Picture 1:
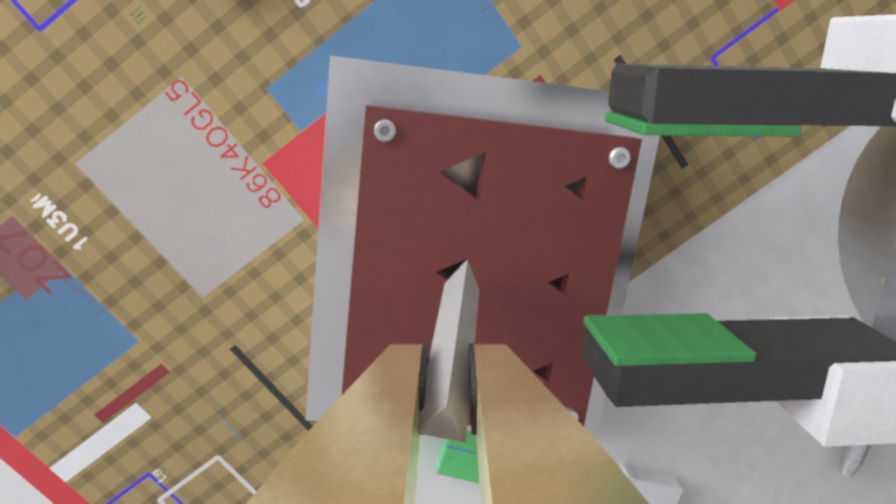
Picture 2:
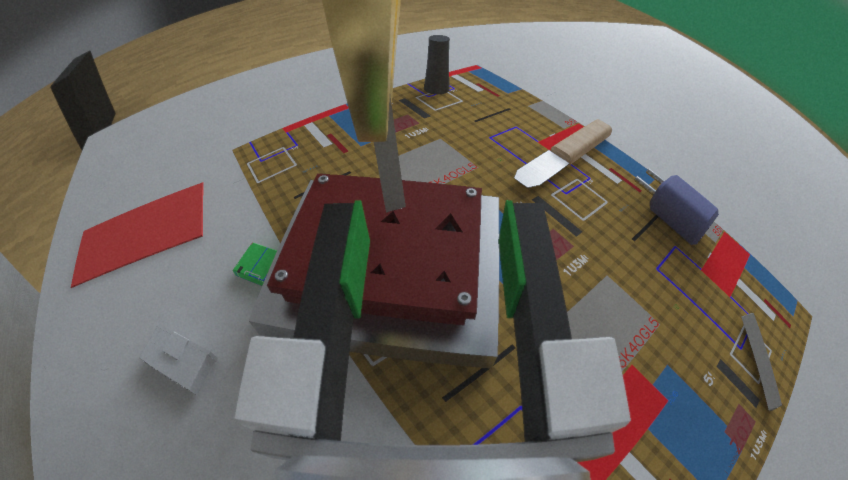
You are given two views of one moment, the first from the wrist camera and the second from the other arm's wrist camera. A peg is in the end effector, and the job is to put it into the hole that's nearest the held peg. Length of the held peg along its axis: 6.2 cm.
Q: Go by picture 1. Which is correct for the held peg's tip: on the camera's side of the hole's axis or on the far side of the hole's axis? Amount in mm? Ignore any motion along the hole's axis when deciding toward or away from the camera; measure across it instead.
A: camera's side, 1.5 mm

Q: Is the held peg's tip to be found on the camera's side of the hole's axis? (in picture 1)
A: yes

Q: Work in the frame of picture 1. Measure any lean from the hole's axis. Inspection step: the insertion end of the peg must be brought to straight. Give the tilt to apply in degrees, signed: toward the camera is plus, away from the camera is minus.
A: -3°

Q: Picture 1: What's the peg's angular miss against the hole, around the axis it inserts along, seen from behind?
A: 27 degrees counterclockwise

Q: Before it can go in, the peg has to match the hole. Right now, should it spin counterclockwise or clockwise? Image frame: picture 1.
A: clockwise

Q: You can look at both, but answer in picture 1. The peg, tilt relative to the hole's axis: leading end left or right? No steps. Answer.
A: right

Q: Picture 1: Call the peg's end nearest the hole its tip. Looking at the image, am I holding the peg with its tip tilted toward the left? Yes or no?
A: No
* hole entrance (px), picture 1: (455, 273)
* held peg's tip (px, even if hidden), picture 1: (463, 277)
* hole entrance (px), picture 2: (391, 218)
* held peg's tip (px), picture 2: (394, 207)
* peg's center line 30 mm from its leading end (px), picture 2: (384, 148)
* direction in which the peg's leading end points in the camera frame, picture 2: [0.07, 0.75, 0.66]
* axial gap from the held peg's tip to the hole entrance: 9.2 mm
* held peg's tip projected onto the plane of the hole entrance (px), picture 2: (395, 221)
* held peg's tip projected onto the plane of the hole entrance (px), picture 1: (460, 266)

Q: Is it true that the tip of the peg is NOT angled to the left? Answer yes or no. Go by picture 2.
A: yes

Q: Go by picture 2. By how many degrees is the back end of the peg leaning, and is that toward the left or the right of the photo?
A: 5°, toward the left.

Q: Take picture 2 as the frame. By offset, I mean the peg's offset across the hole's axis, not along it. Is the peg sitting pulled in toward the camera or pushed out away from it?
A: Pulled in toward the camera, 1.7 mm.

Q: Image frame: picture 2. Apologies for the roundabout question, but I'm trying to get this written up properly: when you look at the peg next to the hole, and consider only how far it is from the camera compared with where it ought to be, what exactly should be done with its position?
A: Move it farther from the camera
